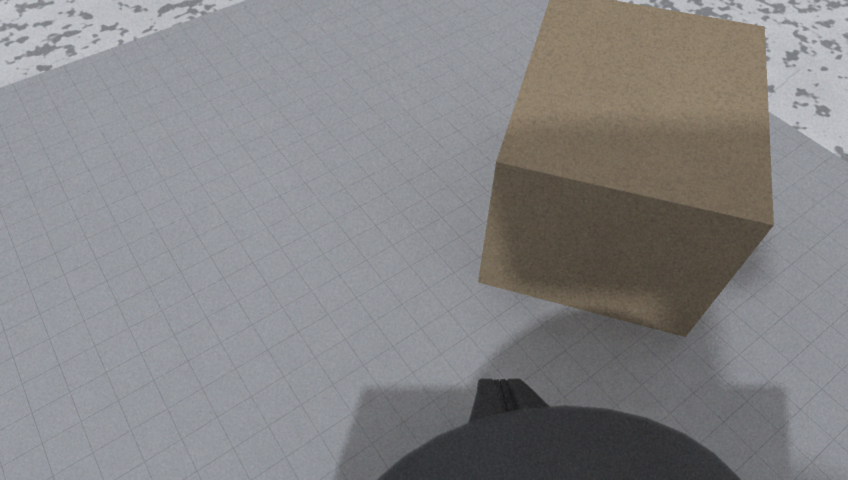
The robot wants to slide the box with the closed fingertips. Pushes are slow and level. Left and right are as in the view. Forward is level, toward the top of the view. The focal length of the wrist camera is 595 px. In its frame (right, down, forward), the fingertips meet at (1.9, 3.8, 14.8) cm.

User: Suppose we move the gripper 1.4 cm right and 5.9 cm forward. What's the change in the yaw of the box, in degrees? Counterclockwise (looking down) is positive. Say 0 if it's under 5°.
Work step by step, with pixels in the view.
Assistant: The push goes from (499, 391) to (529, 209).
In the view, it goes mostly up.
The center of mass is at (617, 158). Projected to the push's height, it's at (607, 182).
The push's line passes left of the center of mass.
Pushing up, left of the center of mass, turns it clockwise.
Answer: -13
